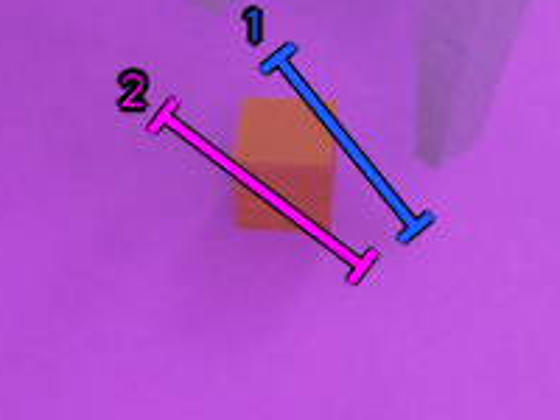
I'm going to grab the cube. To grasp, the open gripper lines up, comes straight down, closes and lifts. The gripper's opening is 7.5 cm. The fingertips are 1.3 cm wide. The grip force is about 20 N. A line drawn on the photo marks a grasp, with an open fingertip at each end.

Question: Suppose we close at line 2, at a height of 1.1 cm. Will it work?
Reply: No.
